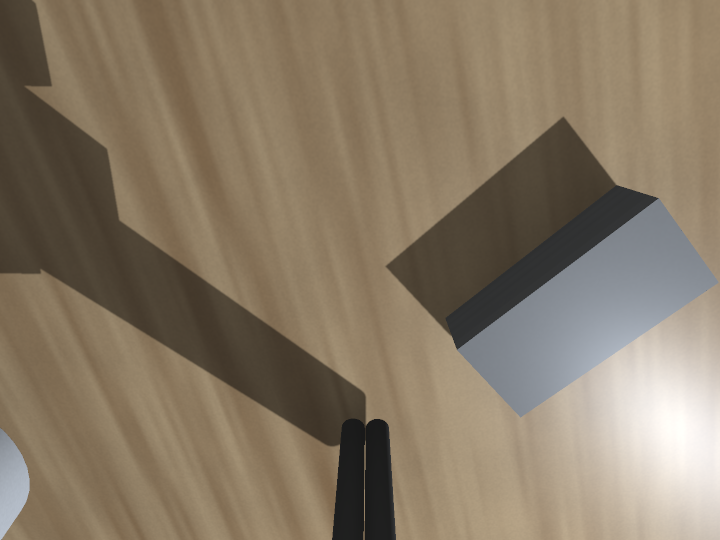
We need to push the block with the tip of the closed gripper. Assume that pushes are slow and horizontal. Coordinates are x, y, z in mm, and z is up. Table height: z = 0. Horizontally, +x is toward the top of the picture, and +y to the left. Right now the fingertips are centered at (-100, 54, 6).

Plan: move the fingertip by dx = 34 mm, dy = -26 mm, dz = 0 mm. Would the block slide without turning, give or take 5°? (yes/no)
no
